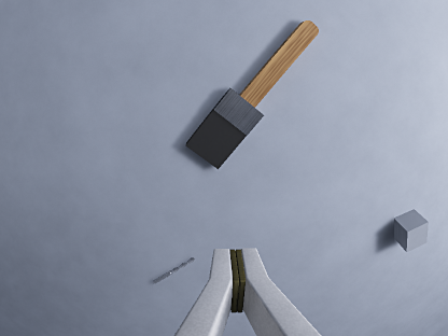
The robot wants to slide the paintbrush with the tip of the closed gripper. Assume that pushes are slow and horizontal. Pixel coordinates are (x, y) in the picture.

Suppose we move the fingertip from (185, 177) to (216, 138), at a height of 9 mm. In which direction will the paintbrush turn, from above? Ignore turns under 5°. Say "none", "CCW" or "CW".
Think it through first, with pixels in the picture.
In the picture, it goes mostly up.
The center of mass is at (247, 100).
The push's line passes through the center of mass.
Pushing up, through the center of mass, slides it with almost no turn.
Answer: none
